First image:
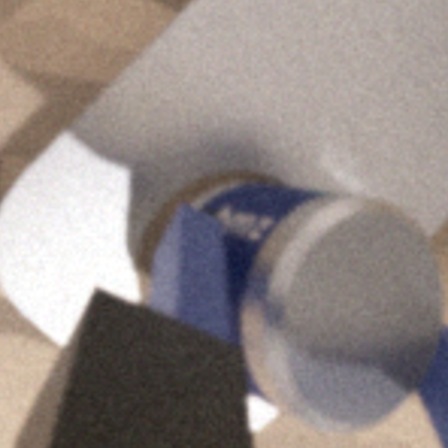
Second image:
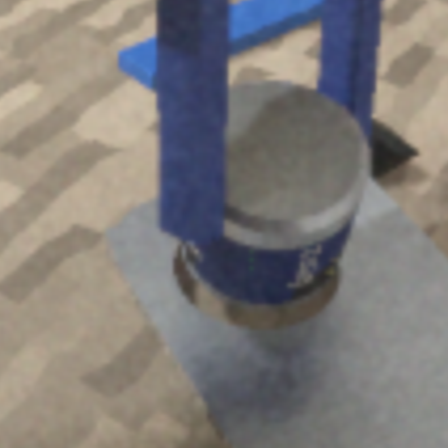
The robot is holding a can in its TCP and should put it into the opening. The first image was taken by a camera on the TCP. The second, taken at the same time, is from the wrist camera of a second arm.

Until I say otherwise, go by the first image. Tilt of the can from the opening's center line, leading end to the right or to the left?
left

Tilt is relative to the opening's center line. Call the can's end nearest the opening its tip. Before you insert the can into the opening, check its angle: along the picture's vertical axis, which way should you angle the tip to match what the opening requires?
Up

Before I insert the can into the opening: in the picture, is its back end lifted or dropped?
Lifted

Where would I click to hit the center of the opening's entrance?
(232, 267)

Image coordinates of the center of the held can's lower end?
(236, 277)

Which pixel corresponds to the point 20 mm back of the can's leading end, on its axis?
(300, 296)

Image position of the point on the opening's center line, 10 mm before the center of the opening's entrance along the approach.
(247, 283)

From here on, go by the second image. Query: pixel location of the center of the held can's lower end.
(261, 242)

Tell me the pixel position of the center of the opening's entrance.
(257, 265)

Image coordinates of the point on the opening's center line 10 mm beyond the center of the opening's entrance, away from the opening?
(260, 233)

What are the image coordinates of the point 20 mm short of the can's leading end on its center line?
(269, 194)

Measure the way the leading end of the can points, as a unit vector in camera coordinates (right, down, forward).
[-0.08, 0.46, 0.88]

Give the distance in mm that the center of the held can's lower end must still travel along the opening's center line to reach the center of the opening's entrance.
6 mm

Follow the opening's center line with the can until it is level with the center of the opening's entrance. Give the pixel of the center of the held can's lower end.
(259, 262)

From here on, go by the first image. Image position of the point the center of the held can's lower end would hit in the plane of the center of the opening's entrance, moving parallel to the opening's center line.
(226, 267)
